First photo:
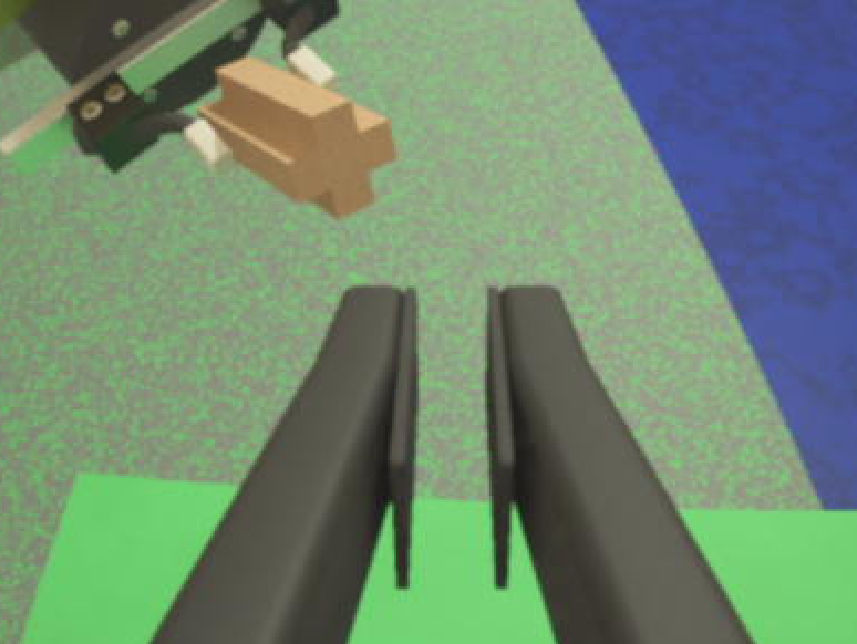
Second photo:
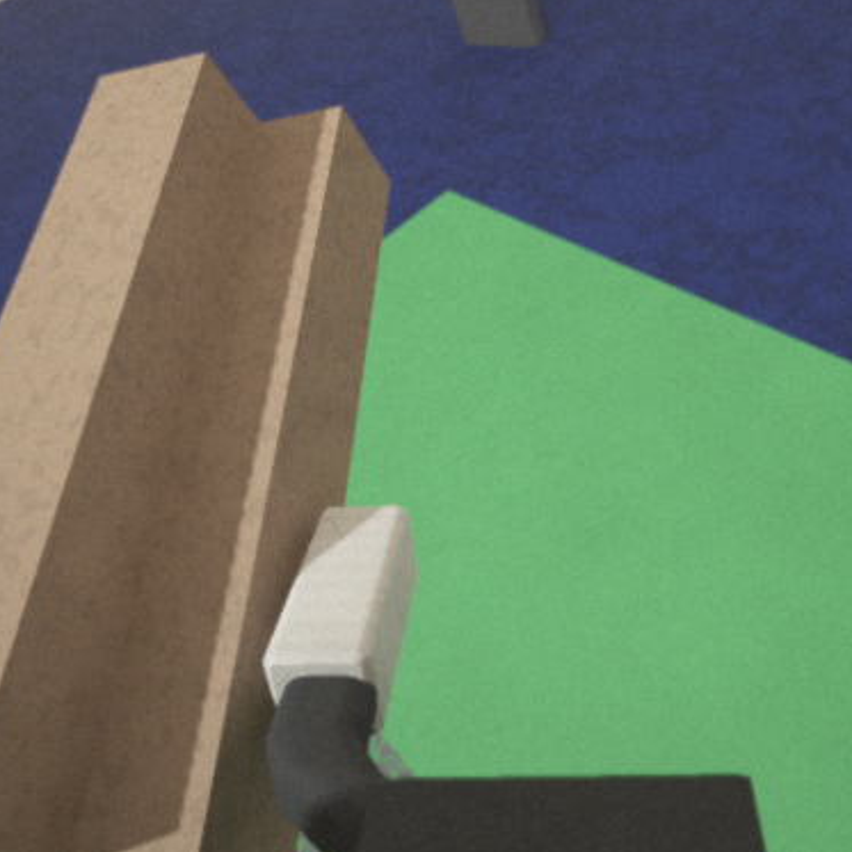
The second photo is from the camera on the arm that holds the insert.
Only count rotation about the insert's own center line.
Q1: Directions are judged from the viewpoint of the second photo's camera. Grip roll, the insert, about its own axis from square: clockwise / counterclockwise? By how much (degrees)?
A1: Counterclockwise, 13°

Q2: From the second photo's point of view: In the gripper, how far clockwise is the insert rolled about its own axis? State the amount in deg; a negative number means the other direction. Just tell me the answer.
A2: -13

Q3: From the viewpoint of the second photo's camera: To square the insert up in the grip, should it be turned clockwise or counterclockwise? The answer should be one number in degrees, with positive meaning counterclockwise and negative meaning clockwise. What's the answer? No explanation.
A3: -13
